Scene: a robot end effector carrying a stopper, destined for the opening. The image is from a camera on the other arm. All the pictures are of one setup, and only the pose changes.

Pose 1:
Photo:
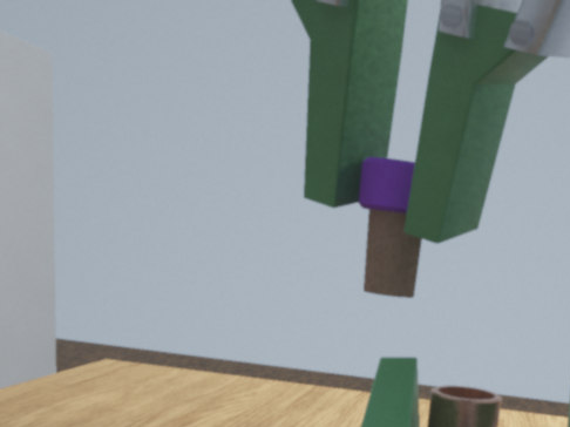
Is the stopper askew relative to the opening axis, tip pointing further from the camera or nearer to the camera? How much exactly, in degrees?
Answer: 0°

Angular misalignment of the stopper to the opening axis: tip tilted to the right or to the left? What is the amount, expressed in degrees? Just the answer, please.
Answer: Left, 1°

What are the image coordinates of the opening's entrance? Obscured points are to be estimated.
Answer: [466, 392]

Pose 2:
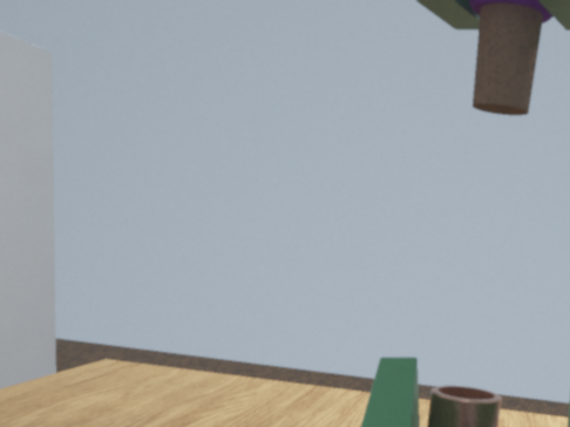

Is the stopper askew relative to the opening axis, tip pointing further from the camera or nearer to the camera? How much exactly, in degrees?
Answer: 0°

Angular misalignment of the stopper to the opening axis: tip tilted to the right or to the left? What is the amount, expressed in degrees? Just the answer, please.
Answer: 0°

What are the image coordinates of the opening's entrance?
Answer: [466, 392]

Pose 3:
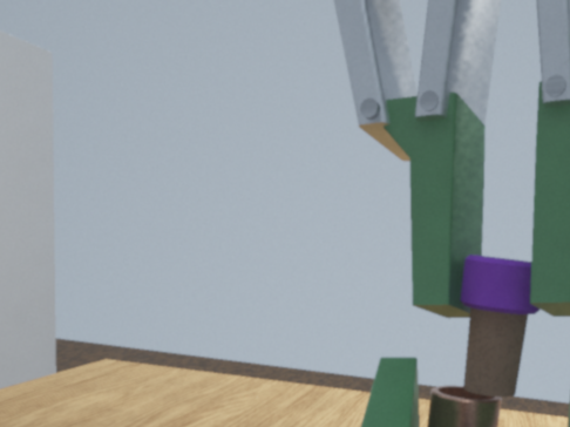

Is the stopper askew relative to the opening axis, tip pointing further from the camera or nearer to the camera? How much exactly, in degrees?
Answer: 0°

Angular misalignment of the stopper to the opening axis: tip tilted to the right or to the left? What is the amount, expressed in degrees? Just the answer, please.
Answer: 0°

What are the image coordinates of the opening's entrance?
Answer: [466, 392]

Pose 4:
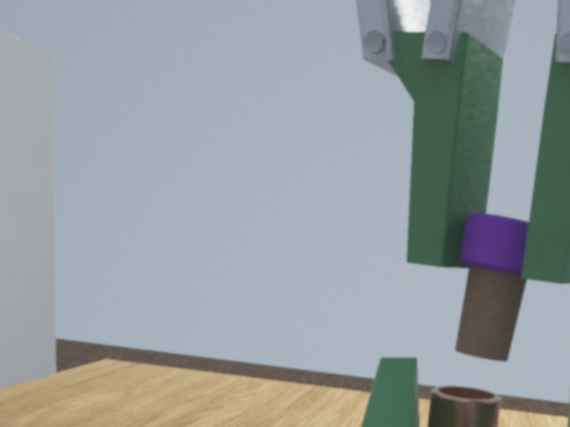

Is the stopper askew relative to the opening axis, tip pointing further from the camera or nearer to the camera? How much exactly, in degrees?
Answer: Nearer, 3°

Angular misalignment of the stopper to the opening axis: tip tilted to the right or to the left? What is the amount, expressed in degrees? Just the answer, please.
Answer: Left, 5°

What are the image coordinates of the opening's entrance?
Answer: [466, 392]

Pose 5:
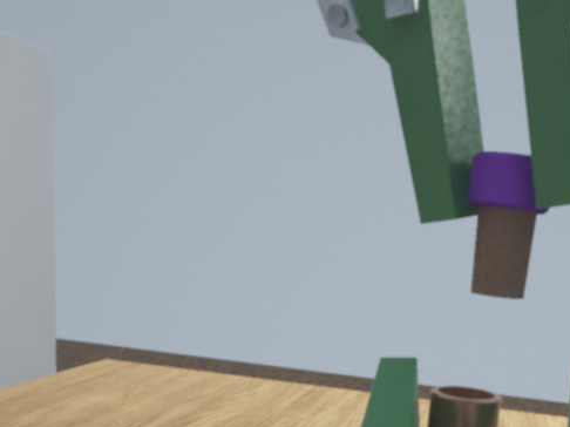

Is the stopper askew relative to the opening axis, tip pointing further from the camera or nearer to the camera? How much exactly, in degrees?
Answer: 0°

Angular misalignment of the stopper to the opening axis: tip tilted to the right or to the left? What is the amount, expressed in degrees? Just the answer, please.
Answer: 0°

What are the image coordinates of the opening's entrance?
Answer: [466, 392]

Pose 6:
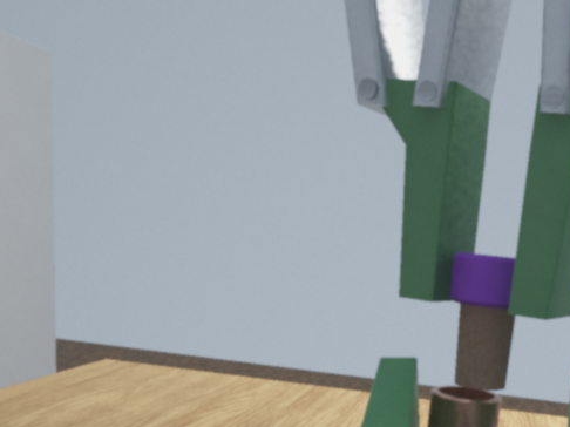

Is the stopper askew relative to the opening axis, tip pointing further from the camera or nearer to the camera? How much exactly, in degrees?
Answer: Nearer, 1°

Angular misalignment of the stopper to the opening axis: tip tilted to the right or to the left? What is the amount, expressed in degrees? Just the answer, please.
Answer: Right, 1°

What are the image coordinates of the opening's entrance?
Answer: [466, 392]

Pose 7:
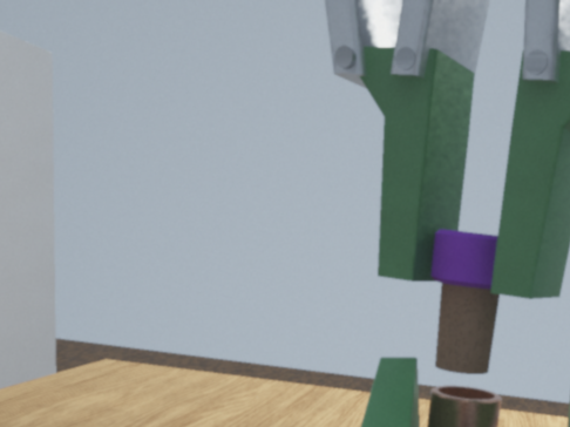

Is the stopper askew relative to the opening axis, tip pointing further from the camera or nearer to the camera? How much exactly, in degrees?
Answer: 0°

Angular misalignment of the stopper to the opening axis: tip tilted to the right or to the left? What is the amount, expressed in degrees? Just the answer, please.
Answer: 0°

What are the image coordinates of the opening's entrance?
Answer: [466, 392]

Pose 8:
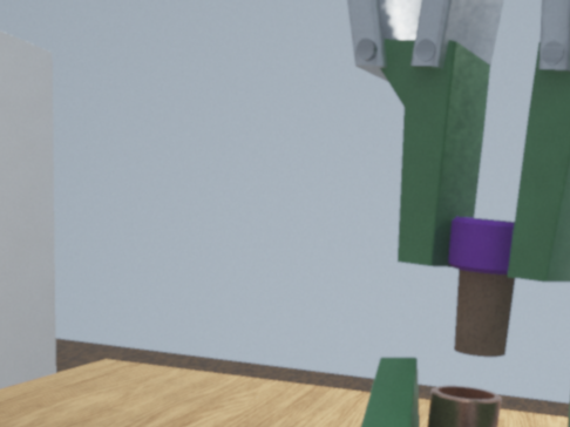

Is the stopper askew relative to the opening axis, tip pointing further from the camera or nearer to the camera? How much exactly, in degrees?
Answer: Further, 3°

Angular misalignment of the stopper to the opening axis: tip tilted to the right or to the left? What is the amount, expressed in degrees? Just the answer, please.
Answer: Right, 1°

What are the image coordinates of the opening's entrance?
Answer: [466, 392]
